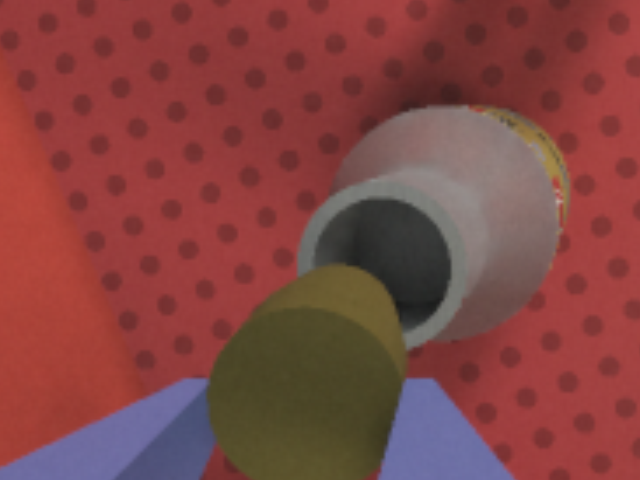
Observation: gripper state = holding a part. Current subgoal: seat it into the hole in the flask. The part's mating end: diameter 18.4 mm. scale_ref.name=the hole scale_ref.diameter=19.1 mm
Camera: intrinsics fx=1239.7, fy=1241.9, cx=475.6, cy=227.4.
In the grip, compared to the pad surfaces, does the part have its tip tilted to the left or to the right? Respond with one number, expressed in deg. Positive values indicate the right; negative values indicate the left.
0
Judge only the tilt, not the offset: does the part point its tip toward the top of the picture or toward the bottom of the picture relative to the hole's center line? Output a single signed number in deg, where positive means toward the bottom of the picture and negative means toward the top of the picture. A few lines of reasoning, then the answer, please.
Tip at (338, 322)
20 mm back along its center line: (317, 373)
If it were straight, that would be at (298, 355)
The difference has a component of 18.4 px toward the bottom of the picture
At about 9.31 px/mm, that's 18.4 / 9.31 = 2.0 mm
Its tail end leans asin(2.0 / 20) = 6° that way, so its tip points toward the top of the picture
Answer: -6
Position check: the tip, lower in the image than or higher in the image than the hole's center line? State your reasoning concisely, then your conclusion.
Tip at (338, 322), hole at (381, 267)
Gap along the axis ≈ 19.0 mm
Pushed straight in, it lands at (367, 298)
Its miss has a component of 31.8 px toward the bottom of the picture
Scale that way ≈ 7.26 px/mm
Offset = 31.8 / 7.26 = 4.4 mm
Answer: lower
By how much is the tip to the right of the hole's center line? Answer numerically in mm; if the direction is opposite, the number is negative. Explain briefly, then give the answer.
Tip at (338, 322), hole at (381, 267)
Gap along the axis ≈ 19.0 mm
Pushed straight in, it lands at (367, 298)
Its miss has a component of 14.7 px to the left
Scale that way ≈ 7.22 px/mm
Offset = 14.7 / 7.22 = 2.0 mm
Answer: -2.0
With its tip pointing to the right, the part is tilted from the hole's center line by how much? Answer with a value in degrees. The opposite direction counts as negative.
-6
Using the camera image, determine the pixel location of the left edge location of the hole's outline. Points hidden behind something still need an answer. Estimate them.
(313, 266)
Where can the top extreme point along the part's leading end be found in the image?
(336, 264)
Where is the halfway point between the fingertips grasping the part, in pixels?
(312, 405)
